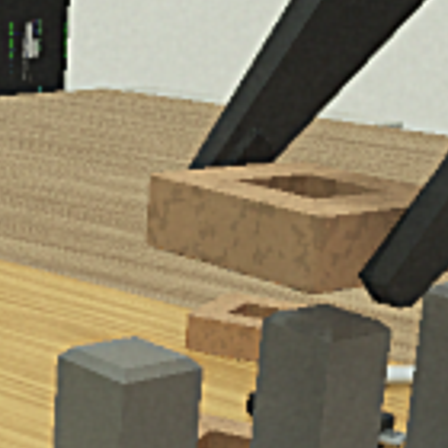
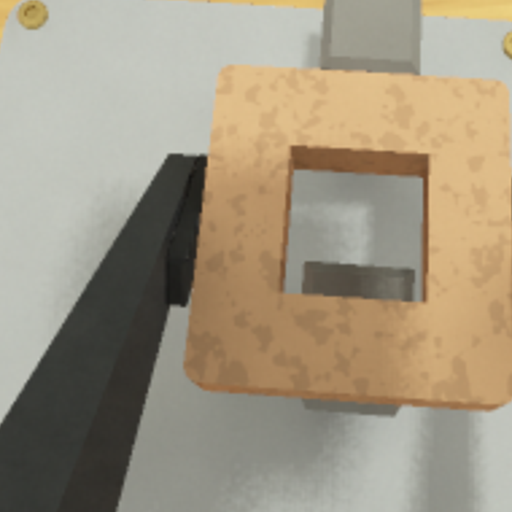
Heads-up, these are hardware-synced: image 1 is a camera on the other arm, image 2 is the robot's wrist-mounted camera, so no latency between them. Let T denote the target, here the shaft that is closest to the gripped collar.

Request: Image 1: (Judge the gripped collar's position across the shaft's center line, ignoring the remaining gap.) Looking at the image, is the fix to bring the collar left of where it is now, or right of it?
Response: The fix is to bring it right.

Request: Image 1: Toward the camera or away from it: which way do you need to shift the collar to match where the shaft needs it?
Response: Away

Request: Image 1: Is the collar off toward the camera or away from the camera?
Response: toward the camera

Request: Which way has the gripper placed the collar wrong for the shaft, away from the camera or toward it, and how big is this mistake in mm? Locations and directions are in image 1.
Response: Toward the camera, 6.6 mm.
